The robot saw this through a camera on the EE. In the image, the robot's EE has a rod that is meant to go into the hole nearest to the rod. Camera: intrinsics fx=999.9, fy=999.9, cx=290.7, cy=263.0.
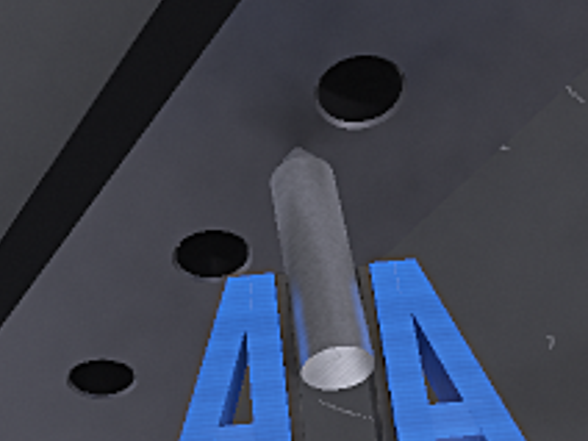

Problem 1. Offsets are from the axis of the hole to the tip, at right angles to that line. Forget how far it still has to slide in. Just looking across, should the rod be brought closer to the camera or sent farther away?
closer

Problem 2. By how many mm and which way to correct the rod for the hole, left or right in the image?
8.0 mm right

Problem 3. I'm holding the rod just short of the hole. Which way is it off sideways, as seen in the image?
Left.

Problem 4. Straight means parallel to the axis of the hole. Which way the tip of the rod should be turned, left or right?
It should be turned to the right.

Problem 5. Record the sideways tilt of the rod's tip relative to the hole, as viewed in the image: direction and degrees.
Left, 2°
